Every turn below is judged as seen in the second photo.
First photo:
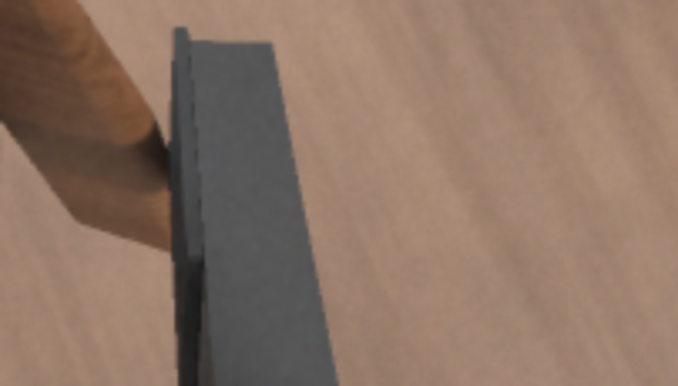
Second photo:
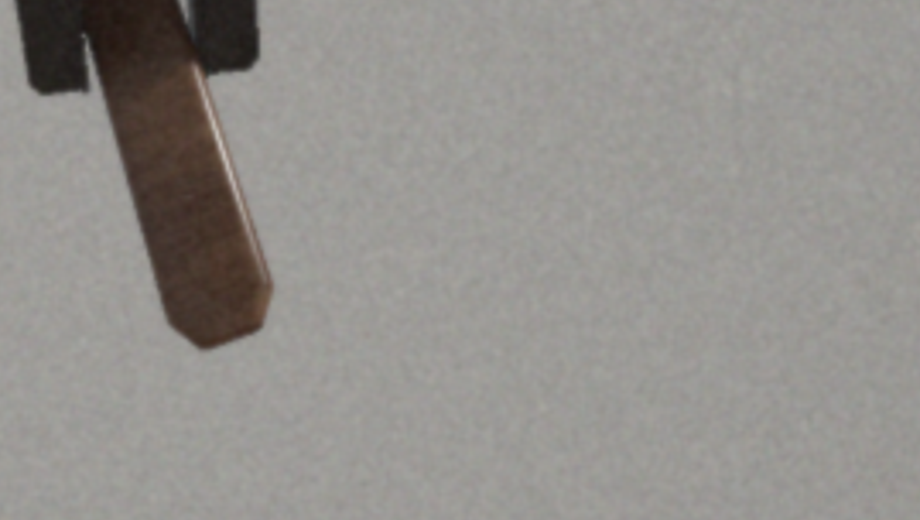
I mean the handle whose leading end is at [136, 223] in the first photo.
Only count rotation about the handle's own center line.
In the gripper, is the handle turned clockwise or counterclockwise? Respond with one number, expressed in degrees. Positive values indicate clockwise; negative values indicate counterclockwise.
-17
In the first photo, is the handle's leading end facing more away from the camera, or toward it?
Away
